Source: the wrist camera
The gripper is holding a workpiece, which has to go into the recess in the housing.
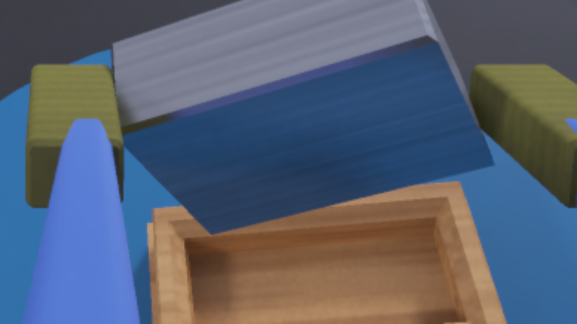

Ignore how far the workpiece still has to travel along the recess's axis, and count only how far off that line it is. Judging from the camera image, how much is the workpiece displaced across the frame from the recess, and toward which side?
3.2 mm toward the right
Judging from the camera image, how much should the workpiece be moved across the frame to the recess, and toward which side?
3.2 mm toward the left
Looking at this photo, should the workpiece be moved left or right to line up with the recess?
It should be moved left.
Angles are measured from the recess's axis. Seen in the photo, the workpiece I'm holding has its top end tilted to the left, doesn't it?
Yes
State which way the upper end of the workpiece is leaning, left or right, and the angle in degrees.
Left, 17 degrees
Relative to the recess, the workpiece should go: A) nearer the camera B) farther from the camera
A
